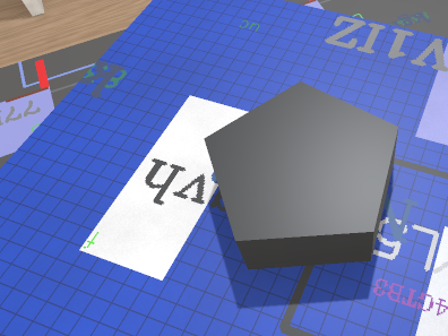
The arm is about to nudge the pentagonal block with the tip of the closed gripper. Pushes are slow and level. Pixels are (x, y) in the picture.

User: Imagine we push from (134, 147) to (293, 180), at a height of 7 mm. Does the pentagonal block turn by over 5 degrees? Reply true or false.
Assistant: false
